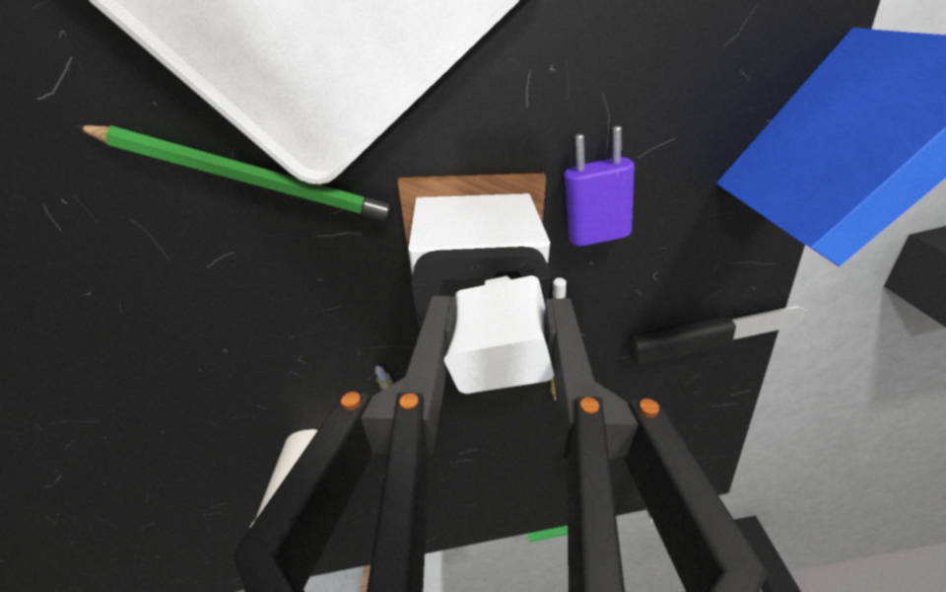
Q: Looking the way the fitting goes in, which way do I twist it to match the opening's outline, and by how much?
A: Clockwise, 15°
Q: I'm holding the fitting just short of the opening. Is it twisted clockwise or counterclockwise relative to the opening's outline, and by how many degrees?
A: Counterclockwise, 15 degrees.
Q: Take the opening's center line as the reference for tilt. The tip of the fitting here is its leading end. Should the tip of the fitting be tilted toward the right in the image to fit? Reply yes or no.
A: no
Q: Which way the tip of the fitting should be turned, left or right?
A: It should be turned to the left.
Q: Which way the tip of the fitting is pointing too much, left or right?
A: It points too much to the right.
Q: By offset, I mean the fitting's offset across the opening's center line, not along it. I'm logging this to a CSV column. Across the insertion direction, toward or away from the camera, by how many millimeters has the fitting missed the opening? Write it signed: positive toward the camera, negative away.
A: 6.6
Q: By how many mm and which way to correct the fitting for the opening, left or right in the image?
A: 2.9 mm right
